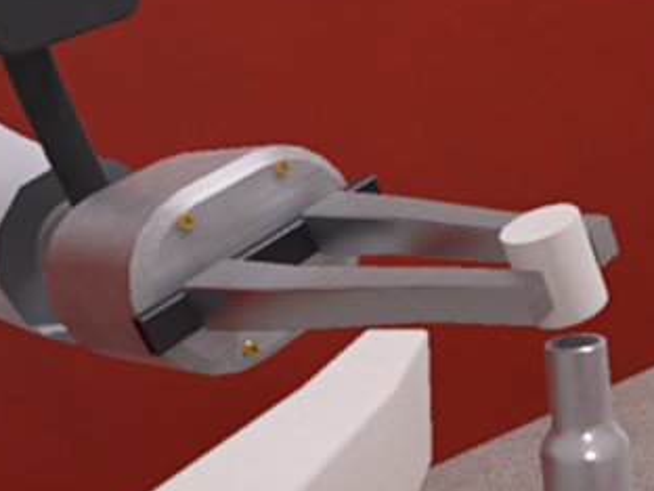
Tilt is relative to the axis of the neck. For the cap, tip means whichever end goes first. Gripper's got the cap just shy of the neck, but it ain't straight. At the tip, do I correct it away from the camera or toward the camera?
Toward

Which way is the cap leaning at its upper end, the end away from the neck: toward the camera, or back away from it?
Toward the camera

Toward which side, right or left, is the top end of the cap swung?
left

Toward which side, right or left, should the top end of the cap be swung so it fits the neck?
right
